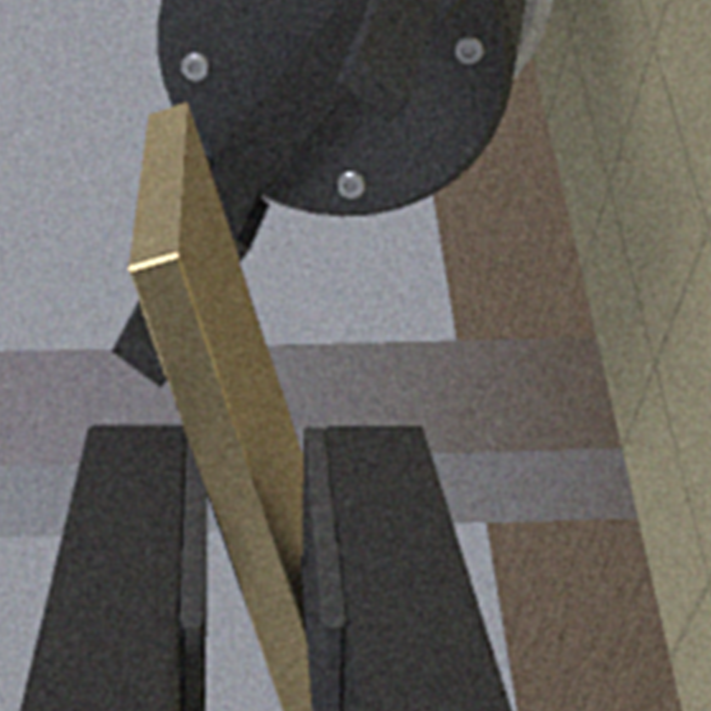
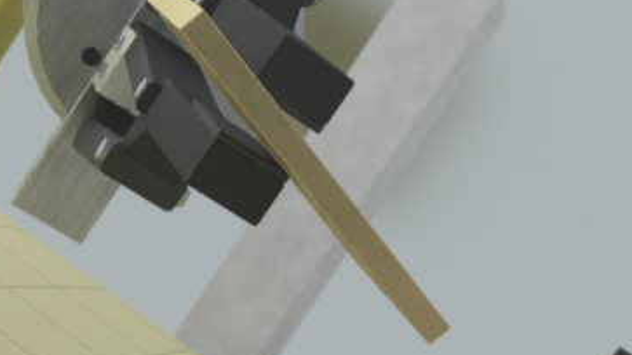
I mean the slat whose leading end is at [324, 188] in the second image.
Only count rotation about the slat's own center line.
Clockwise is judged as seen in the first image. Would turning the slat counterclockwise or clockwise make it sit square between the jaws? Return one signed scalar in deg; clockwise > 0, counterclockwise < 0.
+17
